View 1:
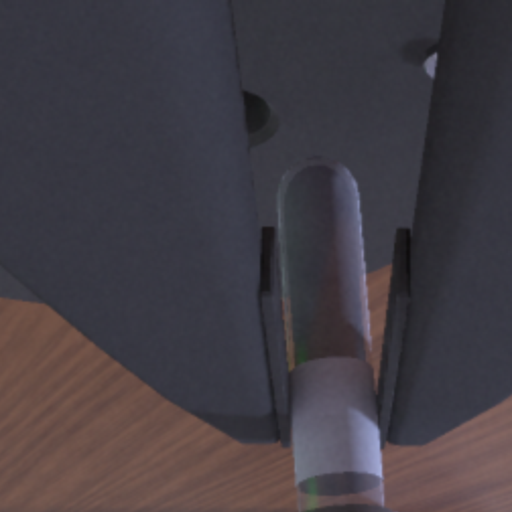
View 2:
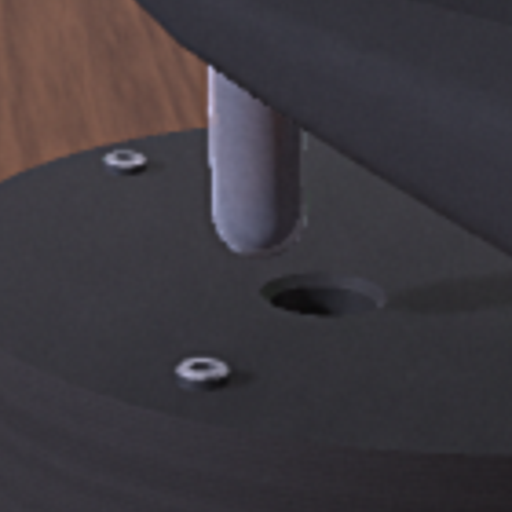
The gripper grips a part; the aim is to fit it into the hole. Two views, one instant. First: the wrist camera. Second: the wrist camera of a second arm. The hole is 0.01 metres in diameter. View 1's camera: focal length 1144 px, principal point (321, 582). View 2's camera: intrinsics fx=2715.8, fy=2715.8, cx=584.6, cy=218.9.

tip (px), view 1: (315, 163)
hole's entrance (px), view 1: (223, 120)
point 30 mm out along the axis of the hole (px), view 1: (216, 384)
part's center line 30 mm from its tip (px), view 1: (335, 437)
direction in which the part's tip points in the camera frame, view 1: [-0.07, -0.98, 0.18]
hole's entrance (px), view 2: (324, 293)
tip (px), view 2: (261, 254)
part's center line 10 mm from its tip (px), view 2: (258, 149)
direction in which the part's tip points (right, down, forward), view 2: [-0.02, 0.93, 0.37]
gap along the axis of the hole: 6.6 mm
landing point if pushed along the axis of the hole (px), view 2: (259, 323)
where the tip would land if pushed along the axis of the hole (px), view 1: (316, 105)
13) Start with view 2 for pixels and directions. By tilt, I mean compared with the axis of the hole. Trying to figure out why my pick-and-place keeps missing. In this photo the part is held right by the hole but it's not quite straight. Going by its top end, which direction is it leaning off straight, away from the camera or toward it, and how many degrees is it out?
Toward the camera, 3°
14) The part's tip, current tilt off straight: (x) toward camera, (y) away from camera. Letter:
y
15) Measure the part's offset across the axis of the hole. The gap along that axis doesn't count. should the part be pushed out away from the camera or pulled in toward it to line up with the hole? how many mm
pushed out away from the camera, 8.6 mm
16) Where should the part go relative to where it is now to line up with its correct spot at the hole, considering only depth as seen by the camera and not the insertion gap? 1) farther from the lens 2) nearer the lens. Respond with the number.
1
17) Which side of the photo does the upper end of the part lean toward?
The left.
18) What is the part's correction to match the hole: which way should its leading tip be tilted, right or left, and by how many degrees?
Left, 3 degrees
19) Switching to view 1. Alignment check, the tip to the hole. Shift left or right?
left
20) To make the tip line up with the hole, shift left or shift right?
left
